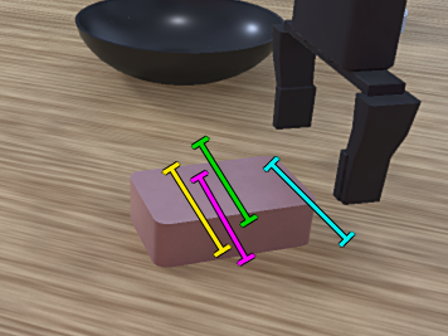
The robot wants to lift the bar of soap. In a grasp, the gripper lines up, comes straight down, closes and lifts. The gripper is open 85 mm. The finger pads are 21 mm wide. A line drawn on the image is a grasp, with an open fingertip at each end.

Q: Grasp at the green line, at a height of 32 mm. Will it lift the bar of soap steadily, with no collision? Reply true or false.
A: false
